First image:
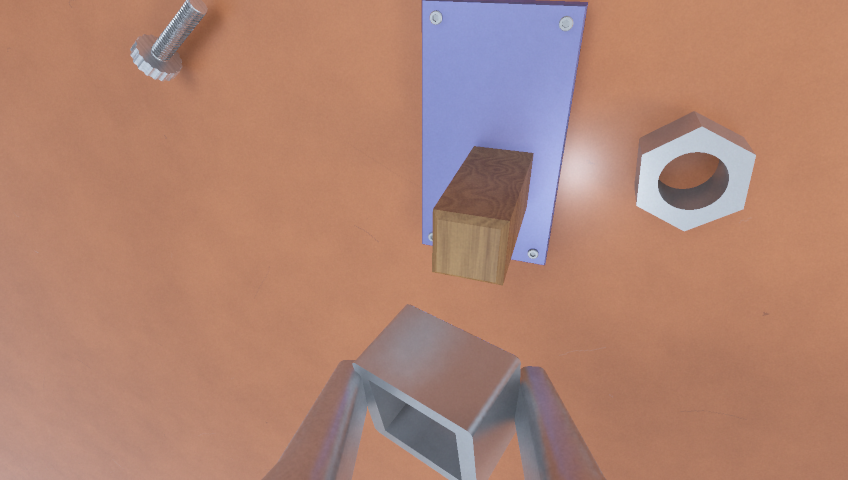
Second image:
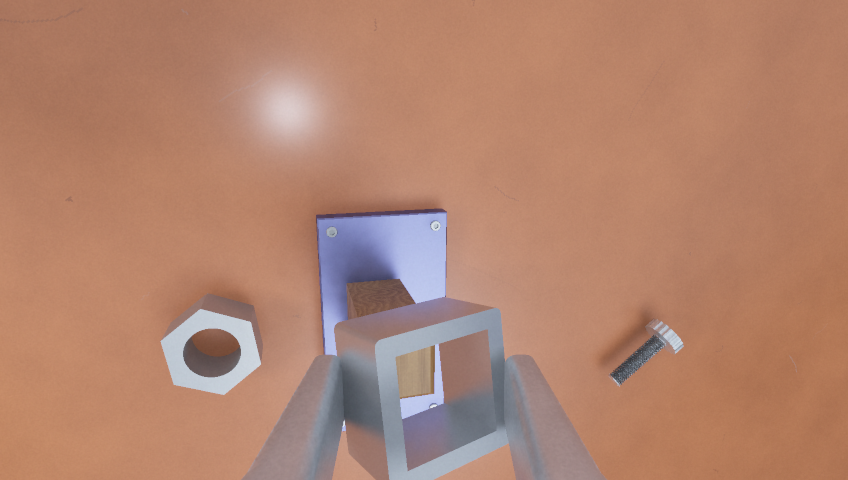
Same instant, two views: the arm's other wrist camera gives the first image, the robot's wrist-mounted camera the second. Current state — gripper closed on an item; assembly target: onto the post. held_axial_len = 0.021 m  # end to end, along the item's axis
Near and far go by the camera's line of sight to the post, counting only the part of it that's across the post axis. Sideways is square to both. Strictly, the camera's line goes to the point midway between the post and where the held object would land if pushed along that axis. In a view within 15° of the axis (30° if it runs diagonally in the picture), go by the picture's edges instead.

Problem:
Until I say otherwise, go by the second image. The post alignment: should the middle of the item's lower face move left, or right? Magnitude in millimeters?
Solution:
Right, 0.5 mm
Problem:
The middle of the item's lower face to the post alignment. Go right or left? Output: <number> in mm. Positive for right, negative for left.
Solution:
+0.5
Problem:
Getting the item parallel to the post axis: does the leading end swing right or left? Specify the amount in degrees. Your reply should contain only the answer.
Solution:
Right, 21 degrees
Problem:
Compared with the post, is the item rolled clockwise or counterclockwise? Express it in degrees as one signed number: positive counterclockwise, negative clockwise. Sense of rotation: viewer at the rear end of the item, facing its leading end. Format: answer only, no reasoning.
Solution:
+1
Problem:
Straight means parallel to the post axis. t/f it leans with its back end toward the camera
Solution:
true
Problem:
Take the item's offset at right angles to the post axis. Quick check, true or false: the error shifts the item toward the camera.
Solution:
True
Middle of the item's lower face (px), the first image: (463,366)
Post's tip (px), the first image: (466,251)
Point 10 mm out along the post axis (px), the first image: (458,270)
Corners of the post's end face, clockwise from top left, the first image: (437,219), (500,229), (495,282), (436,271)
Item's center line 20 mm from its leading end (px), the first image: (417,429)
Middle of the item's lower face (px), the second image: (400,371)
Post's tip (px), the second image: (402,371)
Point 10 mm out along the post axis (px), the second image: (410,388)
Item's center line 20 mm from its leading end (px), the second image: (447,395)
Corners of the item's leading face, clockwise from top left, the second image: (332,323), (447,295), (458,413), (348,457)
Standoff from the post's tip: 28.2 mm
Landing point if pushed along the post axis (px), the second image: (380,325)
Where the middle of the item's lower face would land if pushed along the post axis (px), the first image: (485,300)
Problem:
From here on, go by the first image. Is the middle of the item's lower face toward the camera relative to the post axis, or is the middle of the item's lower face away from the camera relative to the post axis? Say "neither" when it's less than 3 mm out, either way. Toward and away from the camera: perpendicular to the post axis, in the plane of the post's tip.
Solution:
Away
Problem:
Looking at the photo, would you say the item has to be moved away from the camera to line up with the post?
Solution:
No
